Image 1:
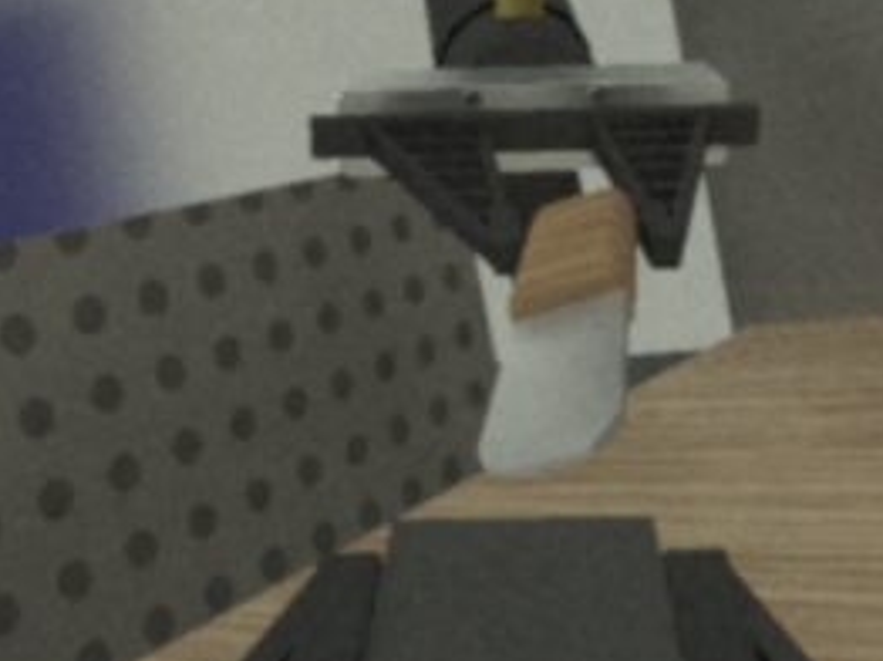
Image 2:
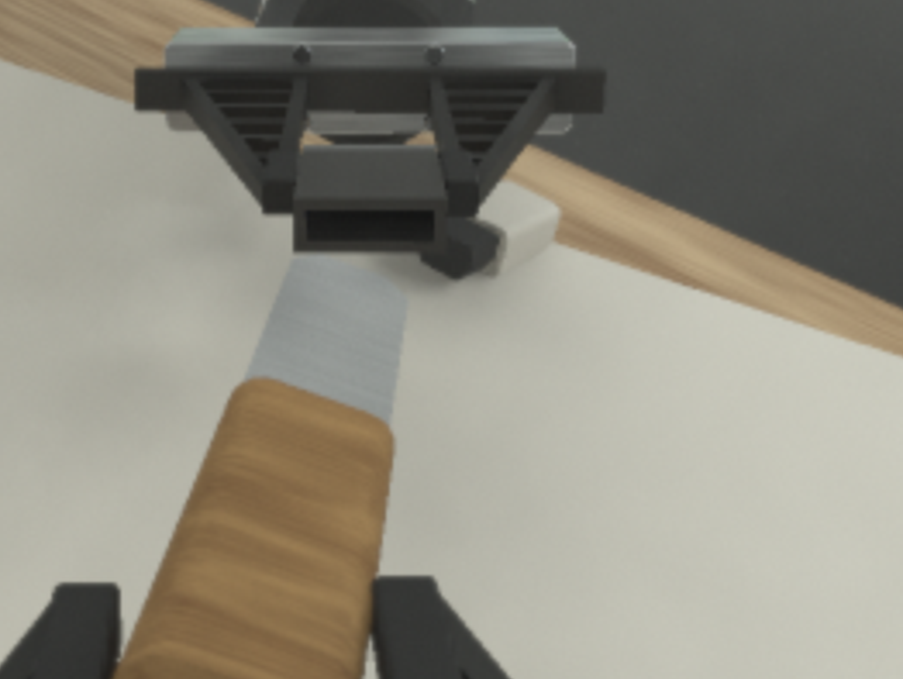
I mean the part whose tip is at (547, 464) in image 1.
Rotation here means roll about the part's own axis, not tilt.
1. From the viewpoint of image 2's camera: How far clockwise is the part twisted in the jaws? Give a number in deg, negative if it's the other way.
18
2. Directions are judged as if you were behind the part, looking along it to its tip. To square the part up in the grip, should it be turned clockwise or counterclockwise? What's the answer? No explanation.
Counterclockwise
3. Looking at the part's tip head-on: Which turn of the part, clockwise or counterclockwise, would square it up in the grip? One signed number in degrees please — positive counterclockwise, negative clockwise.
-18
